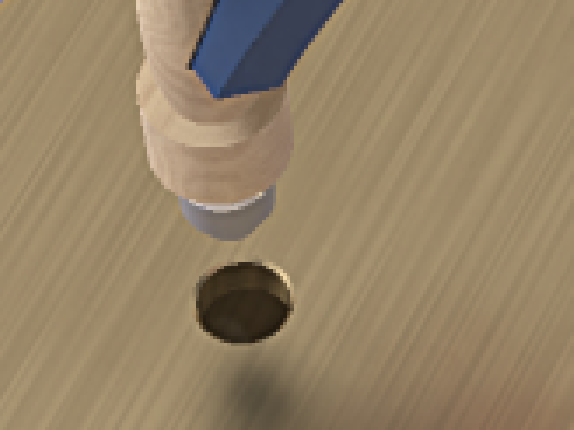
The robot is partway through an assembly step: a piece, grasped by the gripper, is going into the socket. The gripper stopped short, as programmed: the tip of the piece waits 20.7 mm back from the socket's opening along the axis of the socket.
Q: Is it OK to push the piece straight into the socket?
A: Yes. It's lined up and straight, so guide it straight in.
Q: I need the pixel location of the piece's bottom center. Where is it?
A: (231, 217)
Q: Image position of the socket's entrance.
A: (243, 300)
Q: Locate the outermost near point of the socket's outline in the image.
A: (249, 340)
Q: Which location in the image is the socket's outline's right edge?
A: (290, 293)
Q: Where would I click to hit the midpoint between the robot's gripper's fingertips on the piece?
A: (187, 18)
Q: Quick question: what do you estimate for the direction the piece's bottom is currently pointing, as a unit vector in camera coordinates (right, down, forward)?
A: [0.05, 0.44, 0.90]
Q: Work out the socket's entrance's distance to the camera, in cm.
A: 52.3 cm
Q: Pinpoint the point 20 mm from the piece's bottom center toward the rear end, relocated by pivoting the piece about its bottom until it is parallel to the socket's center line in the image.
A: (218, 130)
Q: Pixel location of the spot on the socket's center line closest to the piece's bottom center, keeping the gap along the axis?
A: (231, 216)
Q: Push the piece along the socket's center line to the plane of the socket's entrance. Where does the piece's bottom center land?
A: (243, 300)
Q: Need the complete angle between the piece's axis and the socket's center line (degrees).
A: 0
